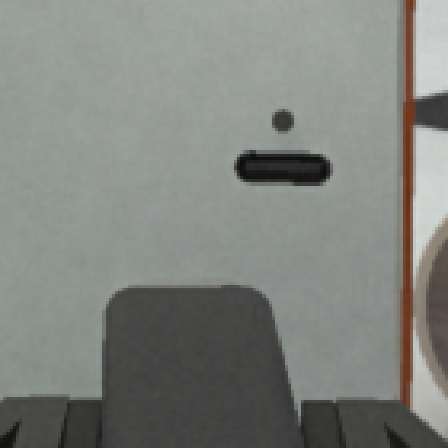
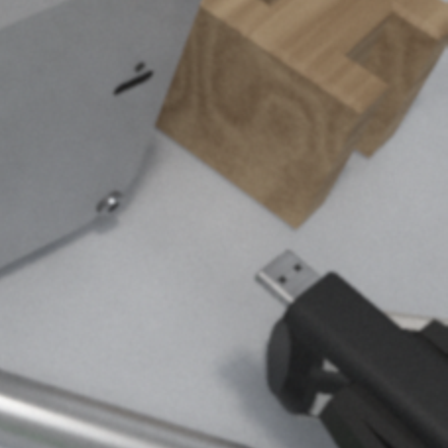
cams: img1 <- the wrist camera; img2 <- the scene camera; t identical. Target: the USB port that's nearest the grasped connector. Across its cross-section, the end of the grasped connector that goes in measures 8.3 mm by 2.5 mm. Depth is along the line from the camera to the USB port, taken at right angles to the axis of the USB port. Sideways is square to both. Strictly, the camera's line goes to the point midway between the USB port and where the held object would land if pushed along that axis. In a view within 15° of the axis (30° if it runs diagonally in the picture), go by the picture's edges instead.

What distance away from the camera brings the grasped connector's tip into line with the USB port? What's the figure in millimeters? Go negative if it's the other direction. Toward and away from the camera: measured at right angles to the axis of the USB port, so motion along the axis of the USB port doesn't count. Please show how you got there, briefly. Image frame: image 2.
Image 2: tip at [270, 263], USB port at [133, 82]
Image 1: tip at [184, 296], USB port at [282, 168]
Let g be the gap along the axis, d the offset away from image 2's camera, and s the offset to the right in image 2
s ≈ -3.6 mm
In image 2 it looks 34.8 mm out along the axis: 0.91 g + 0.42 d = 34.8
In image 1 it looks -4.6 mm across the axis (right is positive): 0.76 d + 0.65 s = -4.6
Solving: g = 39.6 mm, d = -3.0 mm
So: +3.0

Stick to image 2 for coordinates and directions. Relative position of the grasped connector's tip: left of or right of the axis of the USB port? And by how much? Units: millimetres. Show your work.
Tip at [270, 263], USB port at [133, 82]
Gap along the axis ≈ 39.7 mm
Pushed straight in, it lands at [112, 91]
Its miss has a component of 21.4 px left
Scale that way ≈ 5.97 px/mm
Offset = 21.4 / 5.97 = 3.6 mm
So: Left, 3.6 mm

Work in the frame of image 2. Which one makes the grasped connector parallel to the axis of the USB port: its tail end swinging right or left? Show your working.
Tip at [270, 263]
30 mm back along its center line: [432, 402]
If it were straight, that would be at [412, 417]
The difference has a component of 24.7 px right
At about 7.08 px/mm, that's 24.7 / 7.08 = 3.5 mm
Its tail end leans asin(3.5 / 30) = 7° that way, so its tip points left
So: Left
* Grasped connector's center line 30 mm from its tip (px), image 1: [201, 444]
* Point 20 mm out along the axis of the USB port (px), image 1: [268, 228]
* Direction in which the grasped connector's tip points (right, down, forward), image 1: [-0.03, -0.01, 1.00]
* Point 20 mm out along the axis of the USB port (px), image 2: [210, 164]
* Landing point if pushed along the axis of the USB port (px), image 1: [230, 163]
